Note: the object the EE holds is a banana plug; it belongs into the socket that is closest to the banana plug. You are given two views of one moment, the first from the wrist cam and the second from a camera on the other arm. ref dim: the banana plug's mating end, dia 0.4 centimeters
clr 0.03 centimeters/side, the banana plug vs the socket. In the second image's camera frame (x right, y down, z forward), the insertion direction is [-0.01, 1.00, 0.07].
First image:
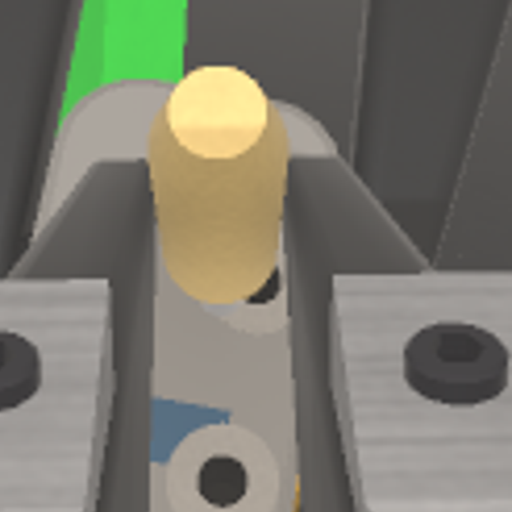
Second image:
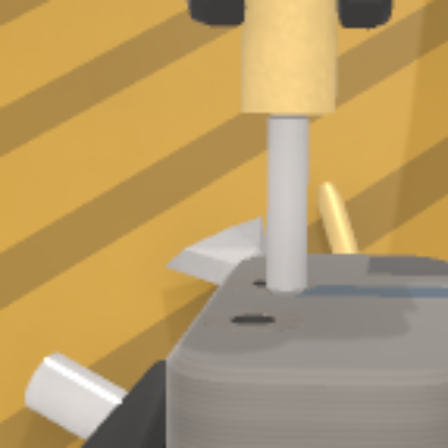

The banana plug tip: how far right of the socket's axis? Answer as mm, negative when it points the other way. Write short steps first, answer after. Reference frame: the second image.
Tip at [286, 293], socket at [252, 320]
Gap along the axis ≈ 2.2 mm
Pushed straight in, it lands at [286, 315]
Its miss has a component of 33.3 px right
Scale that way ≈ 10.18 px/mm
Offset = 33.3 / 10.18 = 3.3 mm
So: 3.3

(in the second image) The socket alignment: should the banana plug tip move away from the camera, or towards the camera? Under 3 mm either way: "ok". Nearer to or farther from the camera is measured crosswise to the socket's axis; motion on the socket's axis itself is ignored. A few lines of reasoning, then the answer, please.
The second image: tip at [286, 293], socket at [252, 320]
The first image: tip at [220, 295], socket at [257, 280]
Let g be the gap along the axis, d the offset away from the second image's camera, and s the offset to the right in the second image
s ≈ 3.3 mm
In the second image it looks 2.6 mm out along the axis: 0.98 g + 0.22 d = 2.6
In the first image it looks -1.7 mm out along the axis: 0.25 g - 0.97 d - 0.04 s = -1.7
Solving: g = 2.2 mm, d = 2.2 mm
So: ok

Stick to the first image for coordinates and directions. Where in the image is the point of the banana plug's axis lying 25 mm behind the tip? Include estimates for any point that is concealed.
[219, 224]

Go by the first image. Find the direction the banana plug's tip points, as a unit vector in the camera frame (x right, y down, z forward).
[0.01, 0.38, 0.93]

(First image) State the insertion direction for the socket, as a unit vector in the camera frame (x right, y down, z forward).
[0.00, 0.40, 0.92]

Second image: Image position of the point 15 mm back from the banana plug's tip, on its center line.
[288, 142]

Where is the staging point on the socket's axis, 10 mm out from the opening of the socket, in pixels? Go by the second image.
[253, 218]

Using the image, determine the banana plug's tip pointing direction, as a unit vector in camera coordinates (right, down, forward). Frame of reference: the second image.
[-0.01, 1.00, 0.04]

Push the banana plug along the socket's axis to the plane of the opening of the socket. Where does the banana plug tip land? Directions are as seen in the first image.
[220, 301]
